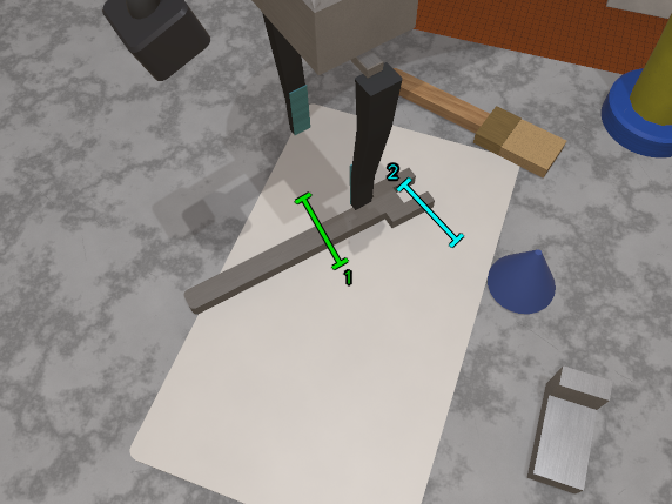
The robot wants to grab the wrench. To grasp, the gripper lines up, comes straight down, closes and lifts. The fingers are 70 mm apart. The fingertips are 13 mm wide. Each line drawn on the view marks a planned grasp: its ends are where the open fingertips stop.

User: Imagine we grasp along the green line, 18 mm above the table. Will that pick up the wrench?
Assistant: No.
